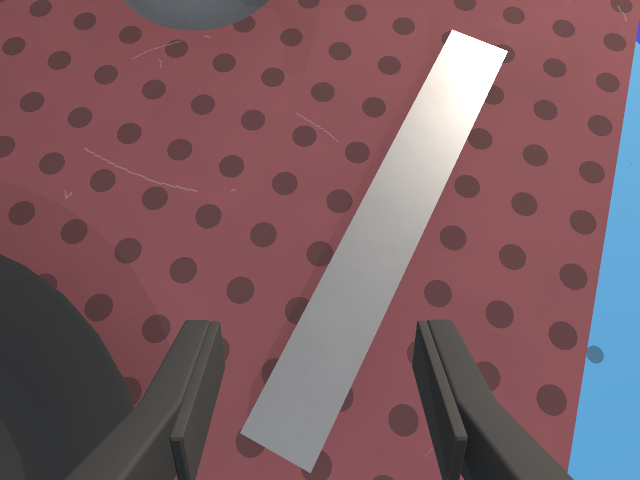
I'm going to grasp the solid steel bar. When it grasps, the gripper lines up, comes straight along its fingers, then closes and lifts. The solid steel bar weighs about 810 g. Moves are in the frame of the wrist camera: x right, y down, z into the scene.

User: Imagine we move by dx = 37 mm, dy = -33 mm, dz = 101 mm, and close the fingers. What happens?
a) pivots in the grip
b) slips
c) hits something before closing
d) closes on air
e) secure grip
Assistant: c

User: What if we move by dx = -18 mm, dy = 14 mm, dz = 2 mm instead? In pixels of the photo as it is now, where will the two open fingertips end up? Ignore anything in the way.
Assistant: [157, 395] and [346, 395]

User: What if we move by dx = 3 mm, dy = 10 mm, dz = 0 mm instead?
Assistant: [235, 382] and [425, 381]
